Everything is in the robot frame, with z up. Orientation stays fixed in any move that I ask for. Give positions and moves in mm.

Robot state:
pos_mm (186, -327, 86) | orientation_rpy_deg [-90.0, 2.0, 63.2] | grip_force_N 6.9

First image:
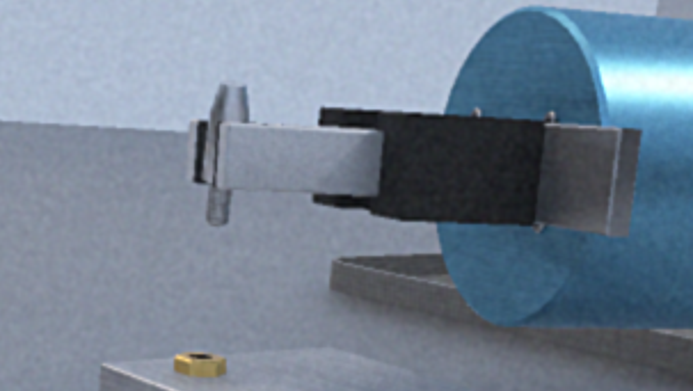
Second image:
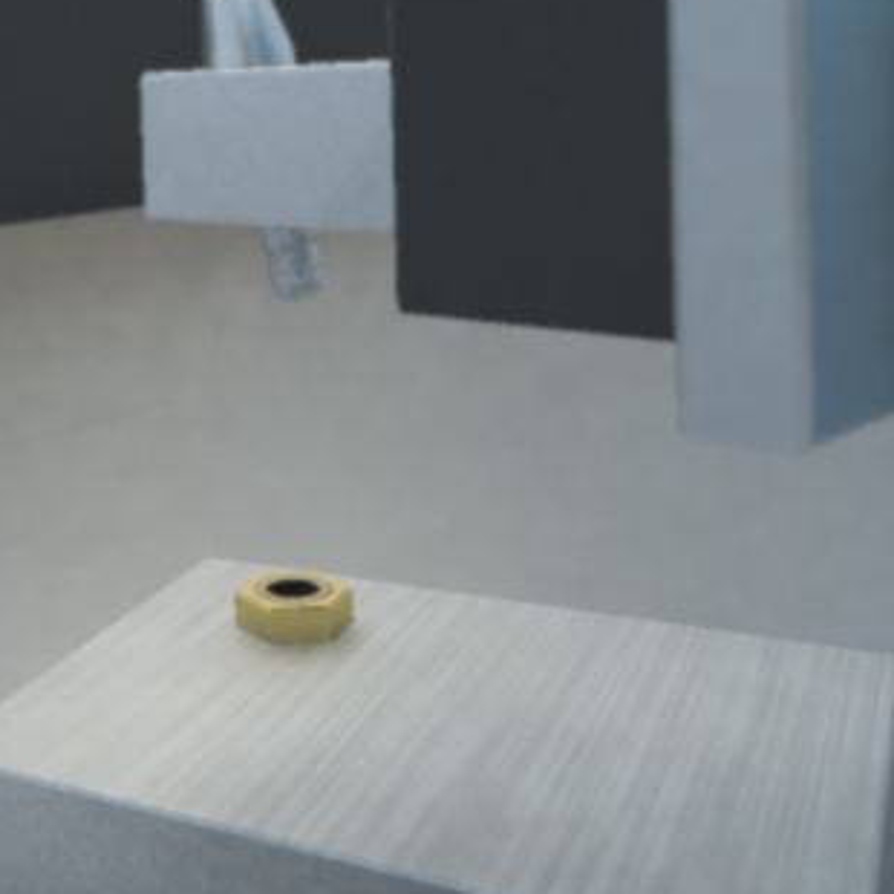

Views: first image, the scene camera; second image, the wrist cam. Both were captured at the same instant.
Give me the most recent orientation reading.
[-90.0, 2.0, 63.2]
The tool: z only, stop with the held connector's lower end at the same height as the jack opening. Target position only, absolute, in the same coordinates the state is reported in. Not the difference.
(186, -327, 54)
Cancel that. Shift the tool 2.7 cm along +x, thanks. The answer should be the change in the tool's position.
(27, 0, 0)
